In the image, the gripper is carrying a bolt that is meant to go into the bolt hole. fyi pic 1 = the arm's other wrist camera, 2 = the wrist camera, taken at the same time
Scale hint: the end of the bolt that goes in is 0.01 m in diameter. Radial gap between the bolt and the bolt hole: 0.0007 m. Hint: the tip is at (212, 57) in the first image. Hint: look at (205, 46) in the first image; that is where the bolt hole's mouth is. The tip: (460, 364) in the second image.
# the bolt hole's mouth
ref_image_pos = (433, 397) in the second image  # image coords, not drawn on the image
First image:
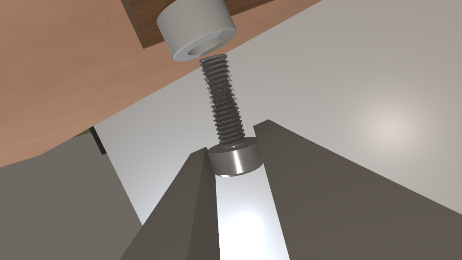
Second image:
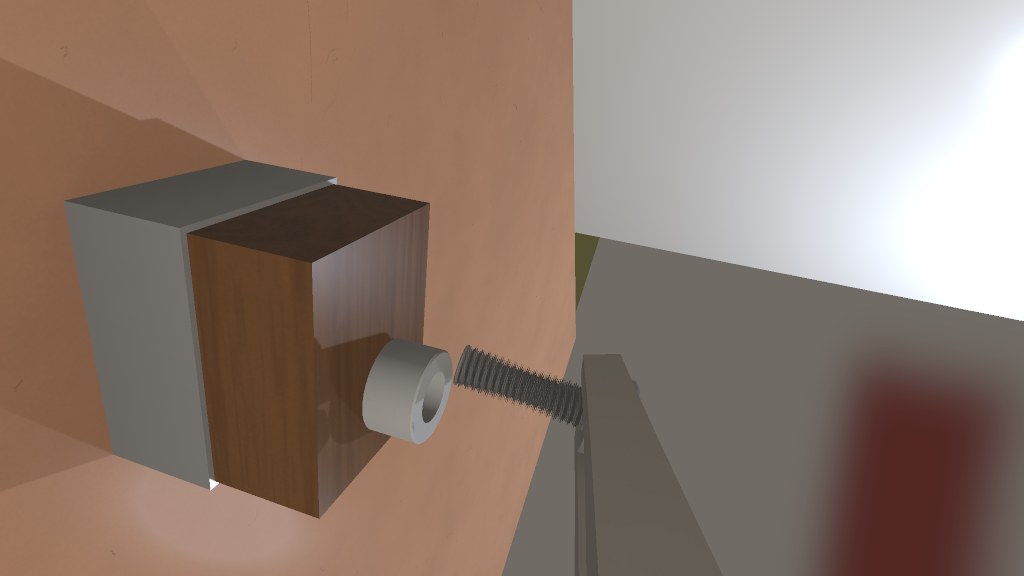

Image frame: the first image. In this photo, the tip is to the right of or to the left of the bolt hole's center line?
right
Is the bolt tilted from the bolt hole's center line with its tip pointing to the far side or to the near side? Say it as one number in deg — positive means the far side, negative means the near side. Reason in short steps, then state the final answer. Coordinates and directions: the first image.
If it were straight, the bolt would be seen about 79° from end-on
It's seen about 83° from end-on
Its back end leans 83 - 79 = 4° to the far side, so its tip points to the near side
So: -4
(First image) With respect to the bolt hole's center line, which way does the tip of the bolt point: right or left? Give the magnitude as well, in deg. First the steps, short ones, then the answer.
Tip at (212, 57)
30 mm back along its center line: (233, 142)
If it were straight, that would be at (249, 138)
The difference has a component of 16.6 px left
At about 2.86 px/mm, that's 16.6 / 2.86 = 5.8 mm
Its back end leans asin(5.8 / 30) = 11° that way, so its tip points right
So: right, 11°
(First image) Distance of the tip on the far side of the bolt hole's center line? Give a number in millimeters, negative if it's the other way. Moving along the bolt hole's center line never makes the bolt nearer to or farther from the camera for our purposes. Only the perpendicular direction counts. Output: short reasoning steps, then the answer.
The first image: tip at (212, 57), bolt hole at (205, 46)
The second image: tip at (460, 364), bolt hole at (433, 397)
Let g be the gap along the axis, d the offset away from the first image's camera, and s the offset to the right in the first image
s ≈ 0.6 mm
In the first image it looks 4.2 mm out along the axis: 0.97 g + 0.24 d = 4.2
In the second image it looks -8.7 mm across the axis (down is positive): -0.78 d - 0.63 s = -8.7
Solving: g = 1.7 mm, d = 10.7 mm
So: 10.7
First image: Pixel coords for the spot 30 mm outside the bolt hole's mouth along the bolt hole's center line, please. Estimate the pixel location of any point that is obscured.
(246, 137)
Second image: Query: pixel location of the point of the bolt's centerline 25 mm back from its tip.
(564, 401)
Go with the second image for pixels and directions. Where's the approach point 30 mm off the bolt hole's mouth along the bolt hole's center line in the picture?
(568, 435)
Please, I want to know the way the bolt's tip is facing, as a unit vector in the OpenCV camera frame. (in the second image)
[-0.94, -0.32, 0.07]
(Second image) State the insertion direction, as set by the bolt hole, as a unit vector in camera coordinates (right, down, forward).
[-0.94, -0.22, 0.25]
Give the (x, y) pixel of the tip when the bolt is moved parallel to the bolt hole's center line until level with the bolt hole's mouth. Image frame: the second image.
(453, 362)
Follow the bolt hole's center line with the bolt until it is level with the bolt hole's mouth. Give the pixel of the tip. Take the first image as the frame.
(210, 52)
